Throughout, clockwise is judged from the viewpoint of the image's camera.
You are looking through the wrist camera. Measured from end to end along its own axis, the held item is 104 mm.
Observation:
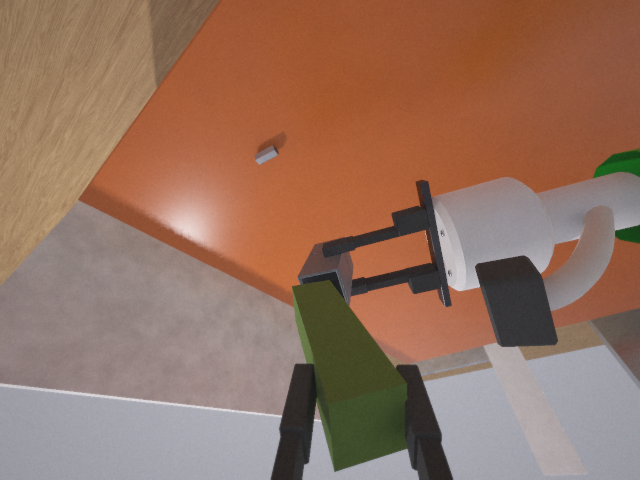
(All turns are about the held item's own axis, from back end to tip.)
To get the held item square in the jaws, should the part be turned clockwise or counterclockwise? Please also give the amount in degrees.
Clockwise, 1°
